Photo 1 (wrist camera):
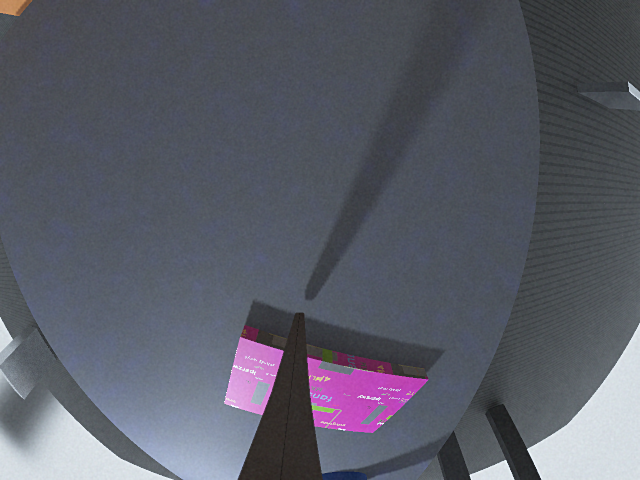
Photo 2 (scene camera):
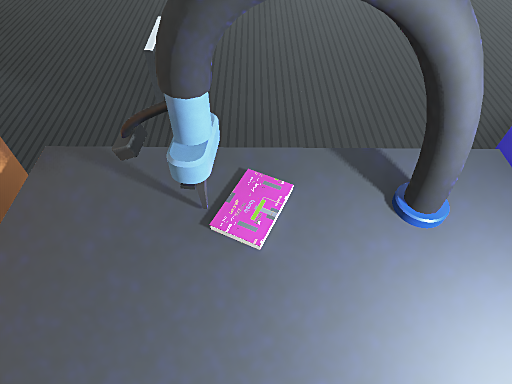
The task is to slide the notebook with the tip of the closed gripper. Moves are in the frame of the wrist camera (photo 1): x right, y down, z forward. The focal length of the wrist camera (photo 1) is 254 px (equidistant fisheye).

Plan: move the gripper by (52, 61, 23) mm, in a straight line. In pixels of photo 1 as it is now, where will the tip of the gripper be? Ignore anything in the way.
(372, 380)

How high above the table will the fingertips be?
6 mm

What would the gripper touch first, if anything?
The notebook

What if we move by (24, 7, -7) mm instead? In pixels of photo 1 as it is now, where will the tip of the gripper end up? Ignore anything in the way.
(340, 331)

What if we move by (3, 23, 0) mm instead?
(305, 351)
